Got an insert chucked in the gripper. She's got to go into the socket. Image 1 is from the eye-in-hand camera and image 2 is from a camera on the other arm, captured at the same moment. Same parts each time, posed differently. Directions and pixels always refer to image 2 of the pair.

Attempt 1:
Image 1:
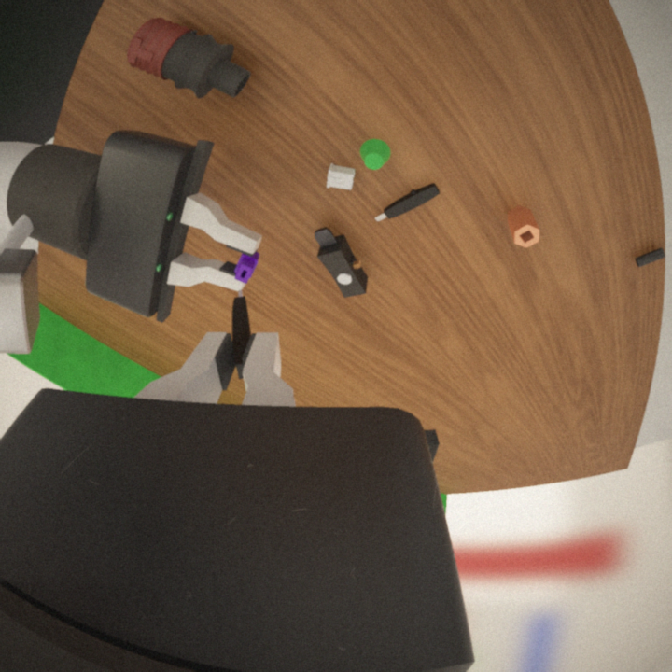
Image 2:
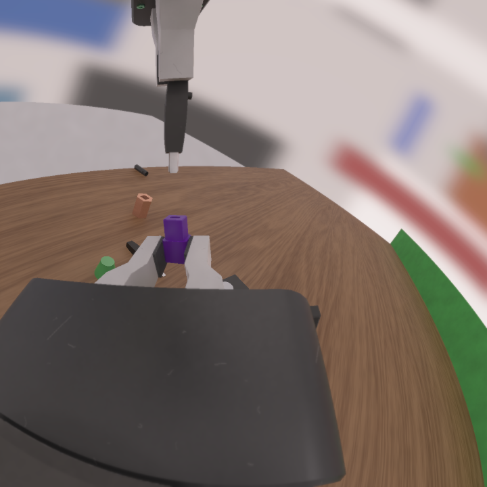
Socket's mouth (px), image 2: (175, 217)

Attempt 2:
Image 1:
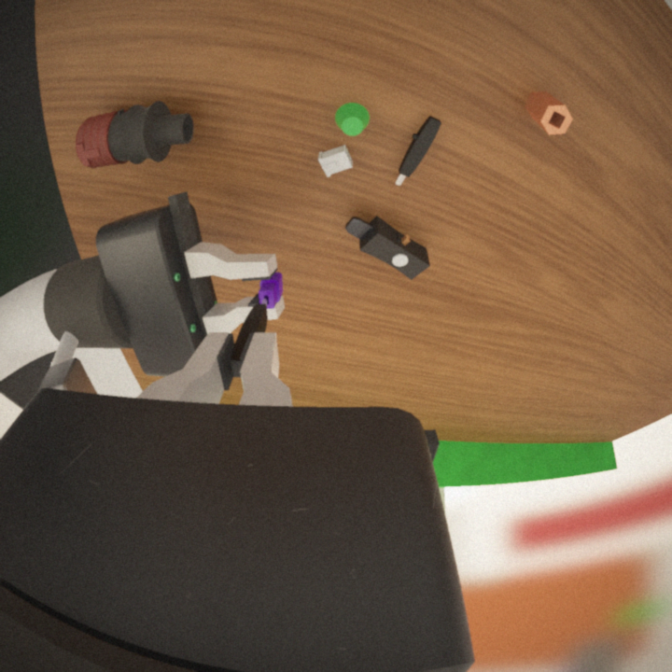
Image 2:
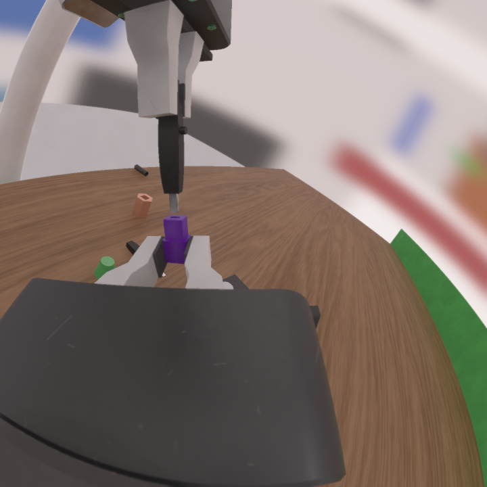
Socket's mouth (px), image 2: (175, 217)

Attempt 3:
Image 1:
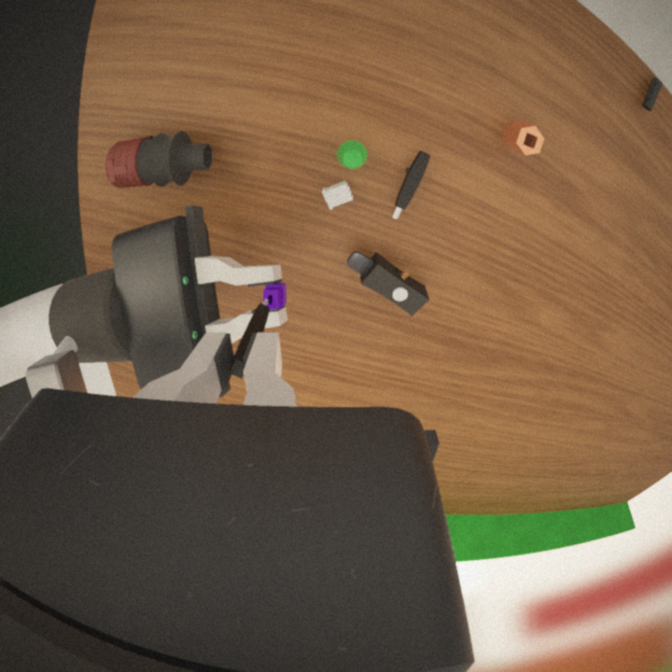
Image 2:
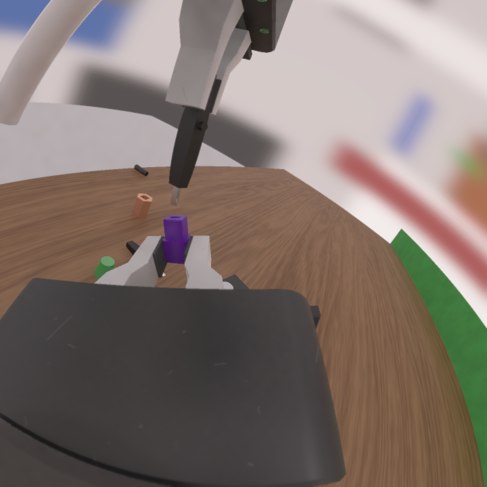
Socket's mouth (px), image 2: (175, 217)

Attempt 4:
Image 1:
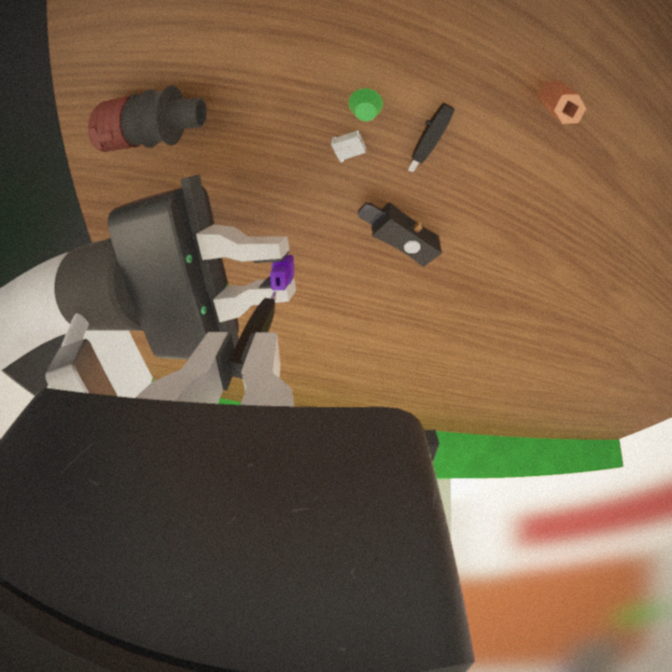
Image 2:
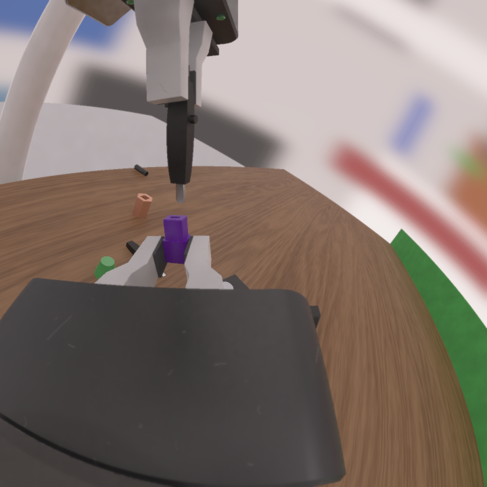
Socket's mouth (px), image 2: (175, 217)

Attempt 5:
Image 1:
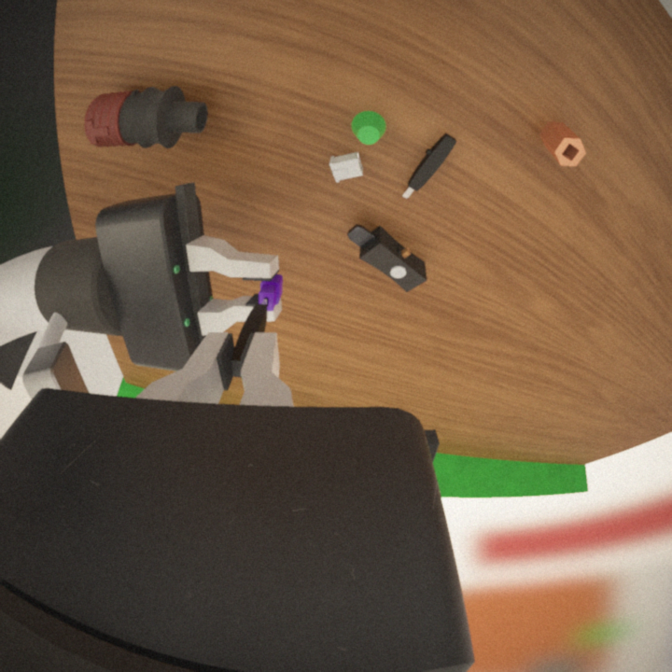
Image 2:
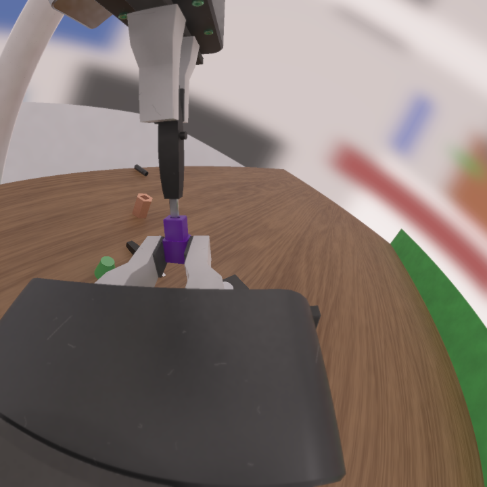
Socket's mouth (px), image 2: (175, 217)
